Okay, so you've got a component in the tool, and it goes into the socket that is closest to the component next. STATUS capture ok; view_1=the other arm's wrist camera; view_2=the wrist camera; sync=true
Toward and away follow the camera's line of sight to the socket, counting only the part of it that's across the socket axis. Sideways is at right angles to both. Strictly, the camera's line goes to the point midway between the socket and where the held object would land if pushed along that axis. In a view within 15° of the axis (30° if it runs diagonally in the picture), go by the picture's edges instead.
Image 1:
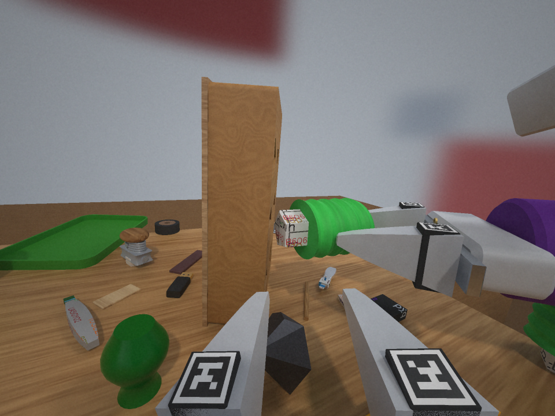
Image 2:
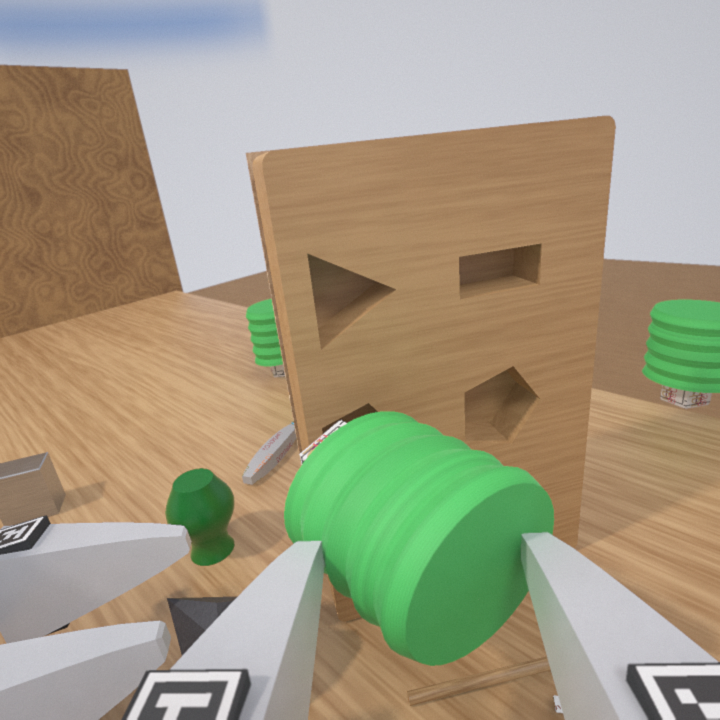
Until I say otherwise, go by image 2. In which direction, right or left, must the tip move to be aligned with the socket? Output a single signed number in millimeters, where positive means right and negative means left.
11.4
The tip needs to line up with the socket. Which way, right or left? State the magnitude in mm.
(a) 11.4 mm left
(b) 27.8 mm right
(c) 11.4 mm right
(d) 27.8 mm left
c
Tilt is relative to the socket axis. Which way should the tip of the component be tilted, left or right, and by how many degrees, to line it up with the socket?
Right, 21 degrees
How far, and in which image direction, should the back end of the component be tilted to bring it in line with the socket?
21° to the left
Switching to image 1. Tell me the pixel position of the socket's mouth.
(269, 225)
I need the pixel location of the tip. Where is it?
(279, 230)
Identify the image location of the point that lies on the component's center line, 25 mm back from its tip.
(308, 227)
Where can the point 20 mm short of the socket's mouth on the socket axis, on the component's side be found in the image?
(293, 227)
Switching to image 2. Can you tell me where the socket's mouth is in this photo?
(359, 442)
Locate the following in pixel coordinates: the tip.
(333, 461)
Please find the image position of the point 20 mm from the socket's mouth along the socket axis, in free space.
(375, 472)
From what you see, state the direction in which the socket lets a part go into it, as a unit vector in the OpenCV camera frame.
[-0.26, -0.35, 0.90]
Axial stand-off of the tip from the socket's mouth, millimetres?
8.8 mm
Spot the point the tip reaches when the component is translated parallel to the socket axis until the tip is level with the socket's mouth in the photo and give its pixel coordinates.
(328, 448)
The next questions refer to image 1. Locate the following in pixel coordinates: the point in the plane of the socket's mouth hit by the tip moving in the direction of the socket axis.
(268, 229)
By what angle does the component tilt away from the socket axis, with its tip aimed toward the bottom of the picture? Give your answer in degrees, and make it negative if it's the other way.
9
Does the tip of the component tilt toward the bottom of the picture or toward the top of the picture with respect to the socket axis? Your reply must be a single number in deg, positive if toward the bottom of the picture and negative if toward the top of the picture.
9
